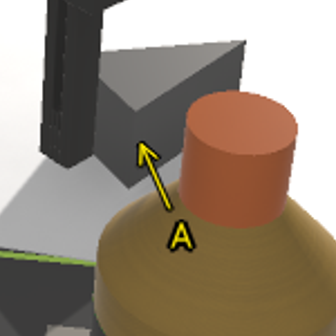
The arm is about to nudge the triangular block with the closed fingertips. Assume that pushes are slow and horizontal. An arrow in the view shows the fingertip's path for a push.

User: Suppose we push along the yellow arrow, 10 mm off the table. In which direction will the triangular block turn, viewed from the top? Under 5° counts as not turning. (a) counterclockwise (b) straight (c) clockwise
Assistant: c

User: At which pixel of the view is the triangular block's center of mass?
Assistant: (148, 106)

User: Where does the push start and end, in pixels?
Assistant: From (169, 208) to (141, 144)
